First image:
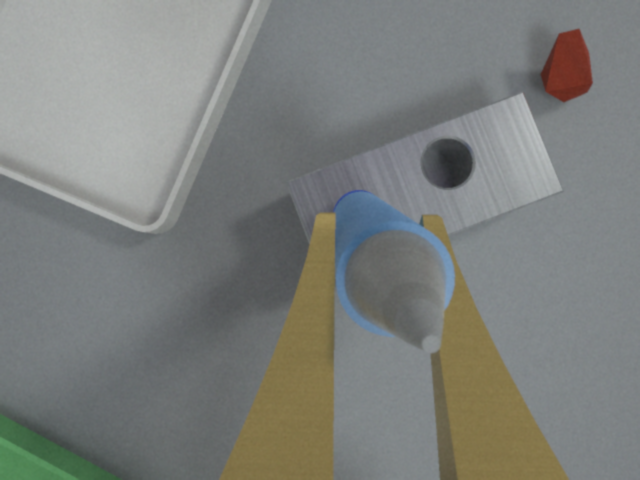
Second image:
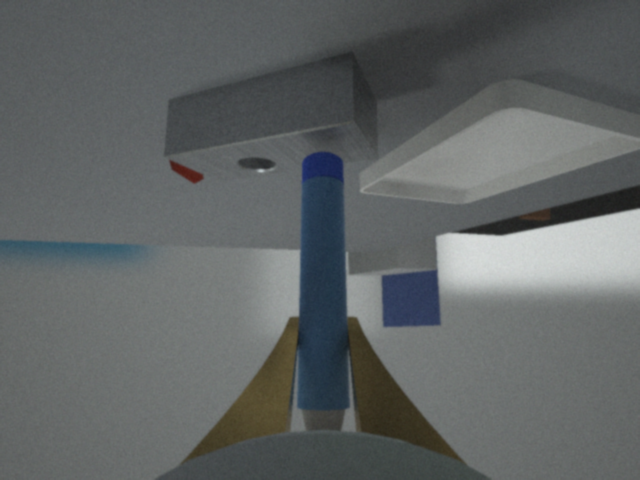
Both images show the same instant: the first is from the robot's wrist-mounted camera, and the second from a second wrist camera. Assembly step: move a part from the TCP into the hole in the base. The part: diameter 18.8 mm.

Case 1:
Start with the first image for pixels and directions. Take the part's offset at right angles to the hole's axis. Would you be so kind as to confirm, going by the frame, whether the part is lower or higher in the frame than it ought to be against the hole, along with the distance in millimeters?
Lower, 20.8 mm
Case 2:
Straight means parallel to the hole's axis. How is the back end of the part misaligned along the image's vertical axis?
Tilted down
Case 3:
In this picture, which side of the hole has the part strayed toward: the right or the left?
It has strayed toward the left.
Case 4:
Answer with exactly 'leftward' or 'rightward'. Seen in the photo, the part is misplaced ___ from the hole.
leftward
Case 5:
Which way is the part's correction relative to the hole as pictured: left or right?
Right
